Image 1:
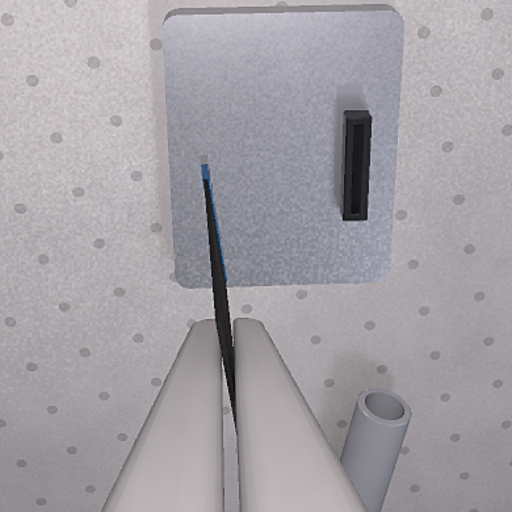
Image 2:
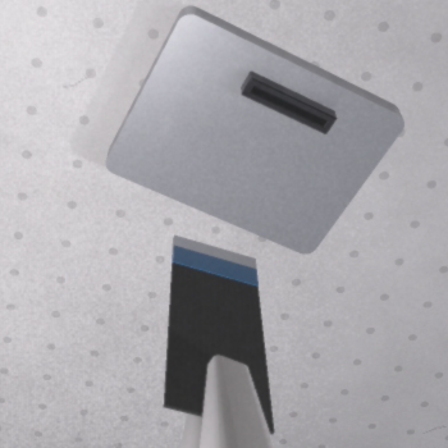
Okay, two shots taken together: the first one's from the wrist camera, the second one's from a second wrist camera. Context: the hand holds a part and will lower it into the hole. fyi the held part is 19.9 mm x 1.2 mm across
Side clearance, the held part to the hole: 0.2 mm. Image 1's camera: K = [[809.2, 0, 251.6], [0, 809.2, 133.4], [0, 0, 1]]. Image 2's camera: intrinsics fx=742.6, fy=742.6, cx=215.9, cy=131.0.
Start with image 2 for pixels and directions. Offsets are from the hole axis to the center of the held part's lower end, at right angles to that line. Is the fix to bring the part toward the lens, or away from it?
Toward the lens, 22.8 mm.
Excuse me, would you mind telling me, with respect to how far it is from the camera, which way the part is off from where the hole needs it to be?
Too far from the camera
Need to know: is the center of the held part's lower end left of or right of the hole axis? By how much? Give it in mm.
Left, 20.3 mm
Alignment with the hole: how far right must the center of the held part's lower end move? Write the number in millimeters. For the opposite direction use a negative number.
20.3
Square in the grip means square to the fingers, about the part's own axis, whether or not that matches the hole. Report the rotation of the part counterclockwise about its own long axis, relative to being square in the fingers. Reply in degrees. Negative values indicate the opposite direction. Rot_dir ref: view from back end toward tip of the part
7
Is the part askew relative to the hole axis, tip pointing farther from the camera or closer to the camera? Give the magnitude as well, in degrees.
Farther, 2°
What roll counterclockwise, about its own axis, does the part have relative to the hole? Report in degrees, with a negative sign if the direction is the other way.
7
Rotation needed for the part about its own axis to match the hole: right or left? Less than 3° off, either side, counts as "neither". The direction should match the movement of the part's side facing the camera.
Right
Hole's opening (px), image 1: (357, 171)
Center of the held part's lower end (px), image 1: (212, 205)
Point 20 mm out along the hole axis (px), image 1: (375, 215)
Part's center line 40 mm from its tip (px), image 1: (225, 340)
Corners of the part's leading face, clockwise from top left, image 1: (200, 155), (206, 154), (224, 252), (217, 253)
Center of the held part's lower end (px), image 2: (214, 248)
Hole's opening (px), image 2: (289, 107)
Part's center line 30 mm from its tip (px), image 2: (217, 339)
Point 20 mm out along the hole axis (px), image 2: (297, 148)
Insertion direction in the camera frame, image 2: [0.00, -0.48, 0.88]
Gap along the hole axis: 23.4 mm
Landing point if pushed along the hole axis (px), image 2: (214, 192)
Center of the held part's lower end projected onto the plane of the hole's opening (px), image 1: (212, 153)
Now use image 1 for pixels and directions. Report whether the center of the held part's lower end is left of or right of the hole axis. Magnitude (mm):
Left, 28.7 mm
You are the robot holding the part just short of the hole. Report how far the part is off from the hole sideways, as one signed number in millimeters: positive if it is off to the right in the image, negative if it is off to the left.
-28.7 mm
